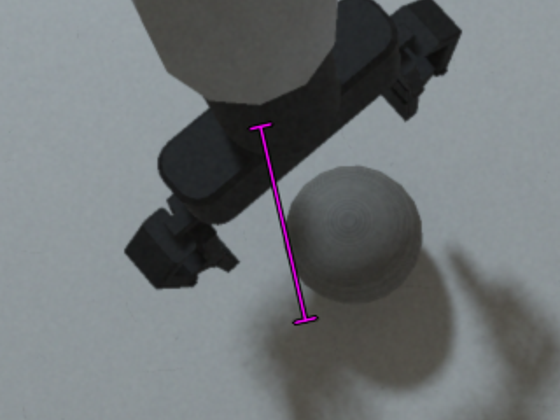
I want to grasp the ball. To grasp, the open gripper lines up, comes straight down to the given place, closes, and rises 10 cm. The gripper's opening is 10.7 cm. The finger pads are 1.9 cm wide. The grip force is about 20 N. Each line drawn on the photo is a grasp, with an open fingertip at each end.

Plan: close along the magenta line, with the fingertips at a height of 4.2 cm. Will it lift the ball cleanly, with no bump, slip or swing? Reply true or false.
false
